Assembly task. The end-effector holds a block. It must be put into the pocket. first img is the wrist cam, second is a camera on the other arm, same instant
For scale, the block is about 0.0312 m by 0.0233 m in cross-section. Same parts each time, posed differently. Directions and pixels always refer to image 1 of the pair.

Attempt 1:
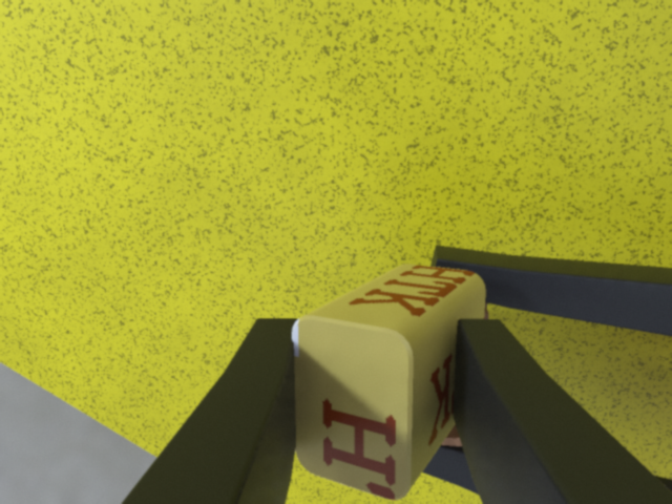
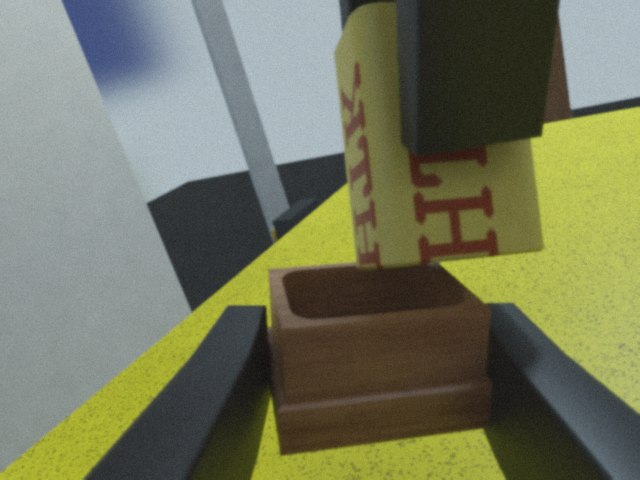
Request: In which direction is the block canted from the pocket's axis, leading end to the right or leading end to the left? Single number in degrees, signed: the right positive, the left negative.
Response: 21.2

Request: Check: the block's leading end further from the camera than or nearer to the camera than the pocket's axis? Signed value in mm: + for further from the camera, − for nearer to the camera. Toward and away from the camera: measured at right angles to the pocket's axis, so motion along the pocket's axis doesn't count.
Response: -14.6

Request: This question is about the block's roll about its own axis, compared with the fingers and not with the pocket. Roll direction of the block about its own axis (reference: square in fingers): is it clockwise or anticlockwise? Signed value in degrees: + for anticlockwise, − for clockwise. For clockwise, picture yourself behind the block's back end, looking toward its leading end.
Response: 0.4

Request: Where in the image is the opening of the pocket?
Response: (428, 378)

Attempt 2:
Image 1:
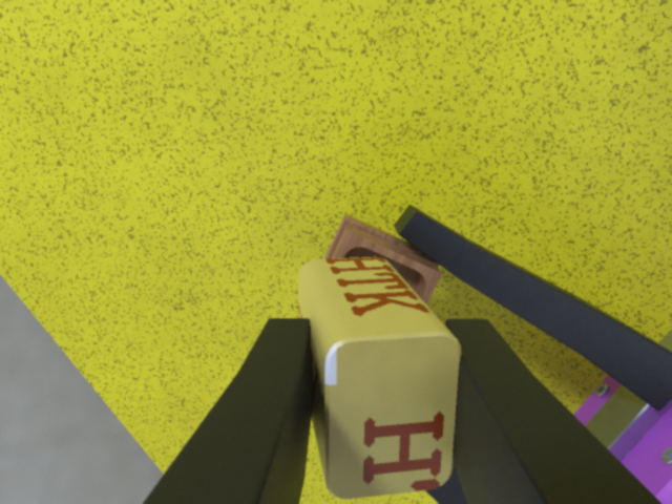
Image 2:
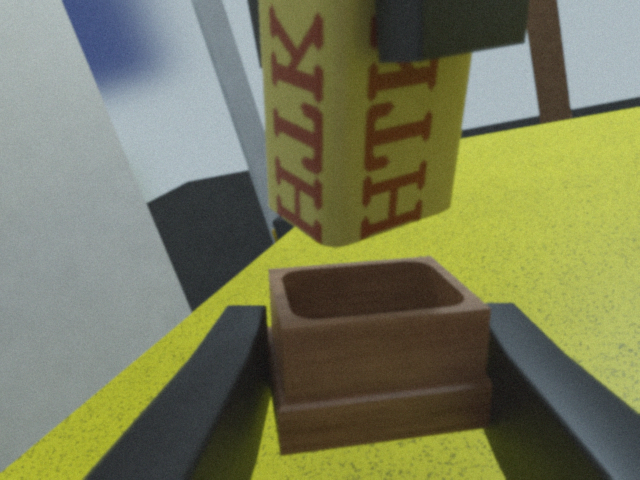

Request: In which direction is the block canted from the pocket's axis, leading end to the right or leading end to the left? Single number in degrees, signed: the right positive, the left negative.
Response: -10.4

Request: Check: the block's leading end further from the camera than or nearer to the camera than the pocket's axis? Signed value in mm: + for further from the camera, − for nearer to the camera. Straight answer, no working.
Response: -2.8

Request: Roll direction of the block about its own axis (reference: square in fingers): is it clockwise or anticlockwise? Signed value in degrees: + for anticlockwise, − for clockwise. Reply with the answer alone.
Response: -0.5

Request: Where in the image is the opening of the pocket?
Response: (366, 311)

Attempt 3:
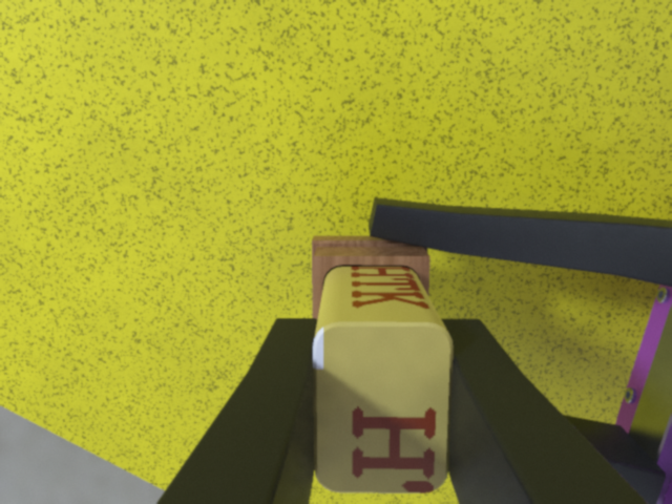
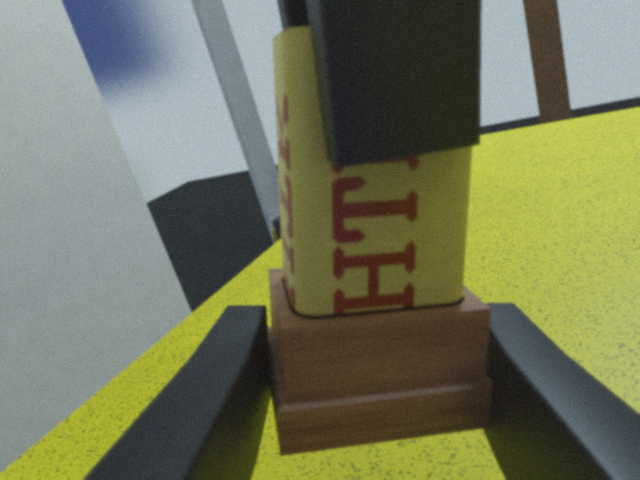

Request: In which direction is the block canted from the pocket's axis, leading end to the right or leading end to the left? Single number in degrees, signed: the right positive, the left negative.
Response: 0.0

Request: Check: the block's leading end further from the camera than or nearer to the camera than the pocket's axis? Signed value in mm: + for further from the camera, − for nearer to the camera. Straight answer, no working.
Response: 0.0

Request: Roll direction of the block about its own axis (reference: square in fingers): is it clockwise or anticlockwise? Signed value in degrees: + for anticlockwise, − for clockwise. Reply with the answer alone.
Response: 0.0

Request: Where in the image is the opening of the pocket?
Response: (371, 327)

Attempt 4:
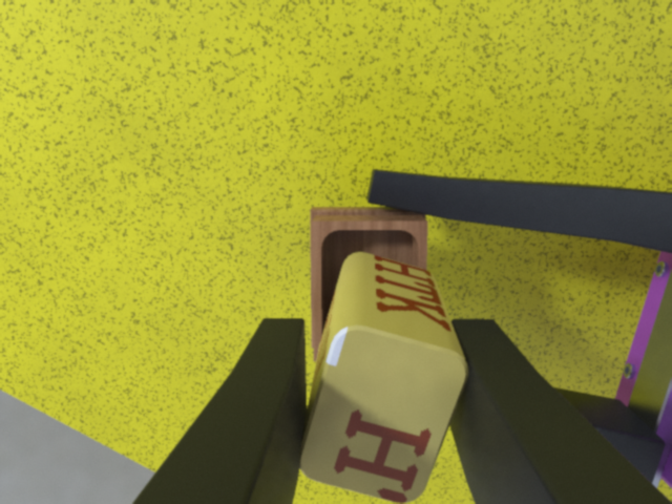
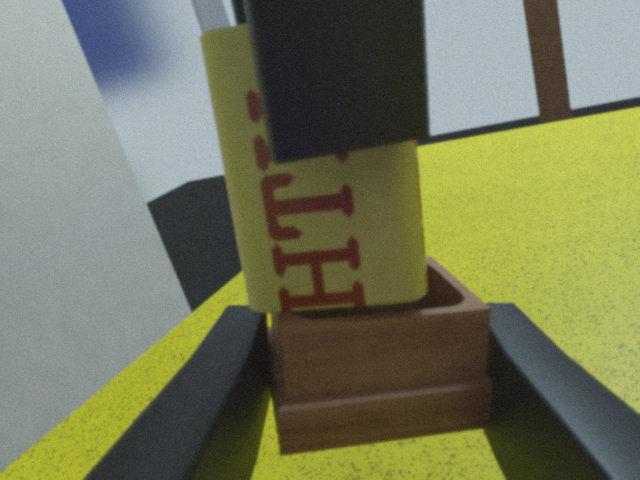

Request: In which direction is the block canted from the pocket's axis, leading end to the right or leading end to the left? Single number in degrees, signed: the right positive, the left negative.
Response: 2.8

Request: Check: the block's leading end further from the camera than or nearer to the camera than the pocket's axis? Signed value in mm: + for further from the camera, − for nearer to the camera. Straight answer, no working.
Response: 6.0

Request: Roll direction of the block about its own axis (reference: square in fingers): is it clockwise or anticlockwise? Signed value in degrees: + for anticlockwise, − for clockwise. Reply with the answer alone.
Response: -15.6

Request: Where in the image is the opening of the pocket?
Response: (369, 293)

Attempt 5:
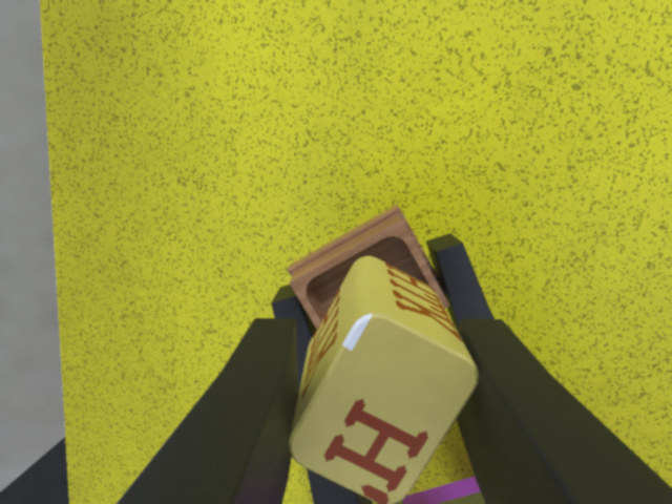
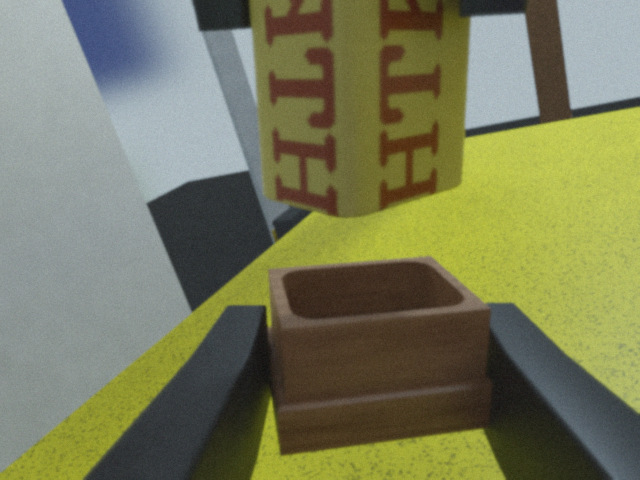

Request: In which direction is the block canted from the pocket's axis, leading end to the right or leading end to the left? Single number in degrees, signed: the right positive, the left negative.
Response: 0.5

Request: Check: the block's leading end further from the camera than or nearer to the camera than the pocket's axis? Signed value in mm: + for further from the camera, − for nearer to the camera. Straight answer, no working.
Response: 2.8

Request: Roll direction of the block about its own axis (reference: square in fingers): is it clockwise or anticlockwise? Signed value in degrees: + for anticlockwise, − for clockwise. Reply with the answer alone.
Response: -28.1

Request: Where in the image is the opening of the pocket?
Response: (369, 294)
